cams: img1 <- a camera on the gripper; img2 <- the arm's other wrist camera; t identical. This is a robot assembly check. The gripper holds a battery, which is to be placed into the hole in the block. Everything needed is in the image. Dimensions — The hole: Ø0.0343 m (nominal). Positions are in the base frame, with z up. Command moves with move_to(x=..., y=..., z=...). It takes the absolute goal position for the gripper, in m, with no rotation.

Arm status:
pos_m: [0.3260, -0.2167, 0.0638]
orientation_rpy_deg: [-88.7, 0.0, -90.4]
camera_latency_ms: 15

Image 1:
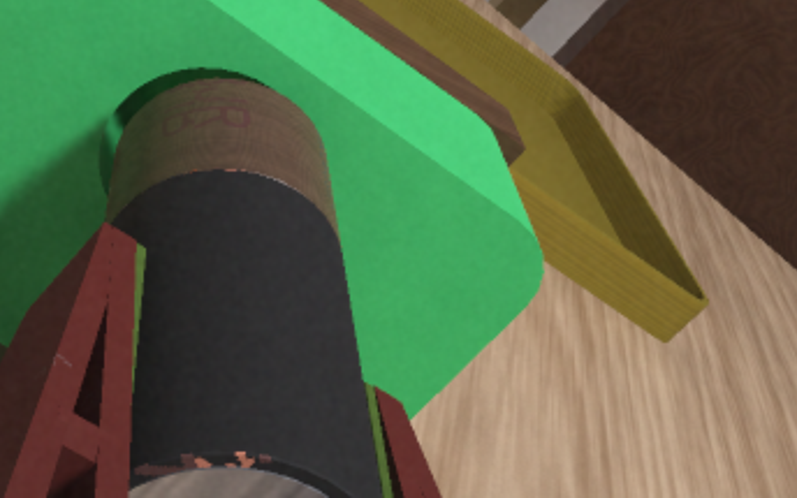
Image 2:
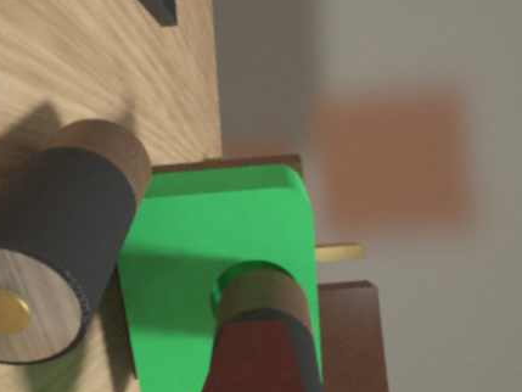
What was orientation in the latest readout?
[-88.7, 0.0, -90.4]
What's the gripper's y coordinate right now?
-0.2167
